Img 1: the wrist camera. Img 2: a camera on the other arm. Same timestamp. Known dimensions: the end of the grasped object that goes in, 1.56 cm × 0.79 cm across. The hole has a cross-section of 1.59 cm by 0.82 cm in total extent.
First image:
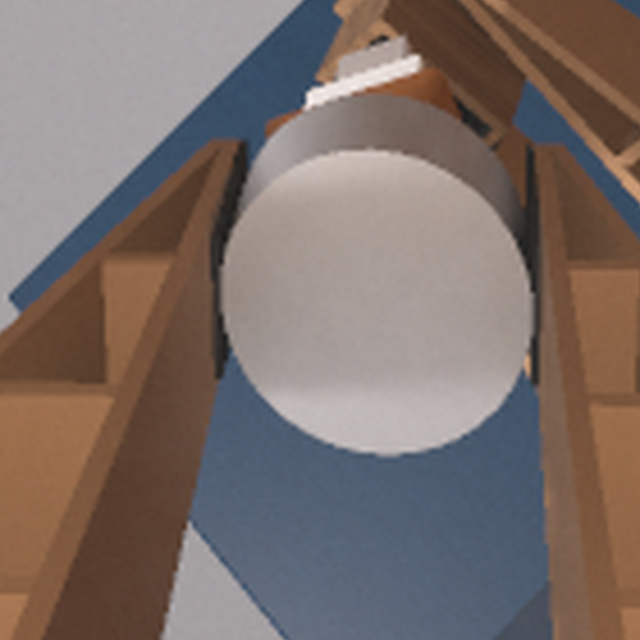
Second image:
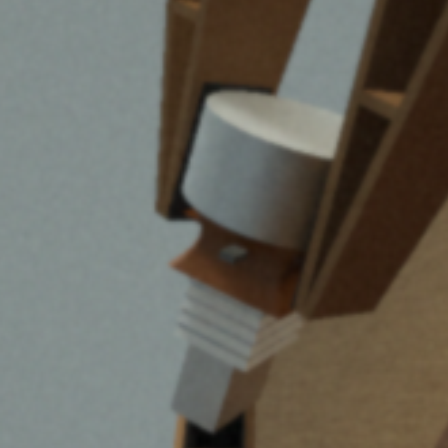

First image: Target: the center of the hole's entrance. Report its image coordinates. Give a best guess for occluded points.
(411,103)
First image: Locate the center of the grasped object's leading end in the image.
(396,104)
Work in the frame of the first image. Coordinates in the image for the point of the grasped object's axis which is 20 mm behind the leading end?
(389,179)
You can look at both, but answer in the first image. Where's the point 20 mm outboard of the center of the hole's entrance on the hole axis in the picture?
(368,211)
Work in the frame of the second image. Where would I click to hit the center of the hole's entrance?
(215,422)
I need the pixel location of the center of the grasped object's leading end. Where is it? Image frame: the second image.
(215,405)
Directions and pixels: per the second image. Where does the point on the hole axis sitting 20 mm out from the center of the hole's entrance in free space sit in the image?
(211,304)
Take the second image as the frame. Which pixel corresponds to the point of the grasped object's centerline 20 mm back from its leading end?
(251,292)
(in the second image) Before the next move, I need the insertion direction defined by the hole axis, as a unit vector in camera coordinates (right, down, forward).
[0.02, 0.92, 0.38]
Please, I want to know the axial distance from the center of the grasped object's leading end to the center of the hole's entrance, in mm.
2.1
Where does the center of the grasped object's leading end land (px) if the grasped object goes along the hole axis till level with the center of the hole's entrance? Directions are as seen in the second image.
(216,417)
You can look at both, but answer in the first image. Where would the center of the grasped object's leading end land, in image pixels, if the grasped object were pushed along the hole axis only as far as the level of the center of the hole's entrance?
(401,94)
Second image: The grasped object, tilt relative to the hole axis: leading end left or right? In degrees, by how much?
17° left
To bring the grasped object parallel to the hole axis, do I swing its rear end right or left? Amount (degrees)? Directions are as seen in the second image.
17° left
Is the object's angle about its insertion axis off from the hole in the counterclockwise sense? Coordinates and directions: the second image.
No.
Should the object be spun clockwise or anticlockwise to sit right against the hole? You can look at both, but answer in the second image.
anticlockwise
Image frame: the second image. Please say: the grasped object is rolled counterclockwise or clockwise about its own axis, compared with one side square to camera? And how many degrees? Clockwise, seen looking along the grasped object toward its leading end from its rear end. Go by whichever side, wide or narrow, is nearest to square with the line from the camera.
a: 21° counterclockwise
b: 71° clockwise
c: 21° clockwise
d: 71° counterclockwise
c
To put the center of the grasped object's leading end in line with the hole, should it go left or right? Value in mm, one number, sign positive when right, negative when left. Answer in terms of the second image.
-0.1
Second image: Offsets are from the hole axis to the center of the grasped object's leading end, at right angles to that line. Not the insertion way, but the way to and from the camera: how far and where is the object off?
1.7 mm too far from the camera
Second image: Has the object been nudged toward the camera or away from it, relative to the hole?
Away from it
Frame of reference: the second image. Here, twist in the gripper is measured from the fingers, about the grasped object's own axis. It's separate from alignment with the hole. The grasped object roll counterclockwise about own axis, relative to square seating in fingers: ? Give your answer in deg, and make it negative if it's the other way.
20
